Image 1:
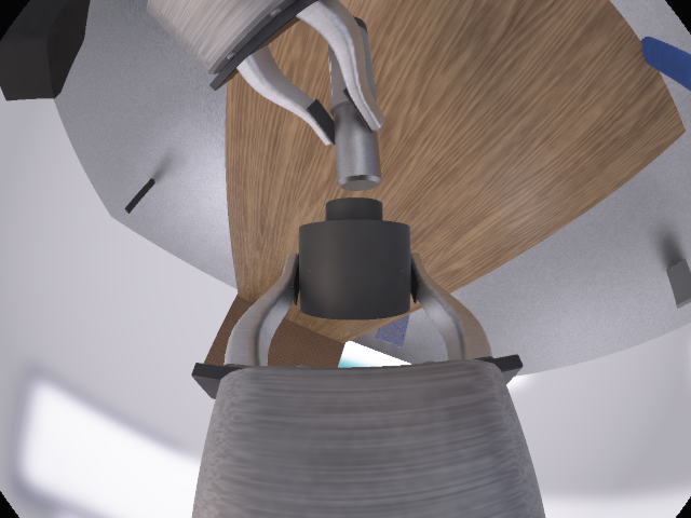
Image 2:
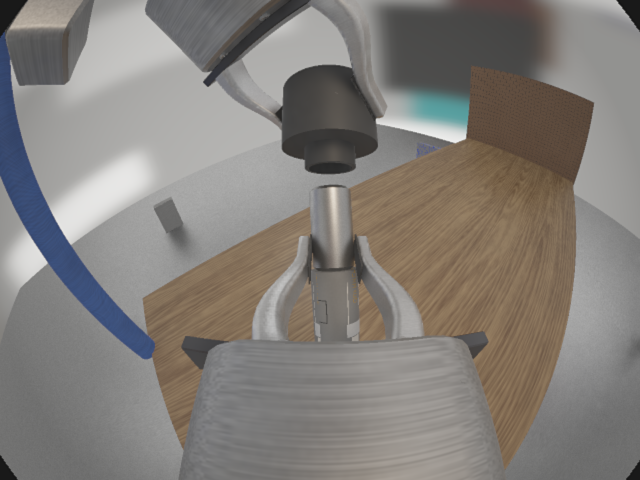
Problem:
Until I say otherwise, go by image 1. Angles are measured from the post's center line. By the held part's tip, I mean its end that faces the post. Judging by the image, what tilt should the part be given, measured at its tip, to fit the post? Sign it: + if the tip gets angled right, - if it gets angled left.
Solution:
-3°
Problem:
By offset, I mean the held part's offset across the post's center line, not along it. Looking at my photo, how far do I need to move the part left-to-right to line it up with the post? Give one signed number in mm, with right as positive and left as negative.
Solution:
+3 mm
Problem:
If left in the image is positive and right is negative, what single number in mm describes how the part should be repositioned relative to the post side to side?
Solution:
-3 mm
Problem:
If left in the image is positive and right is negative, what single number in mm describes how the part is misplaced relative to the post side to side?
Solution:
+3 mm
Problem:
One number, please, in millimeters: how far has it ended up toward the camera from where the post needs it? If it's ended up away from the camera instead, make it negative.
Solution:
+3 mm
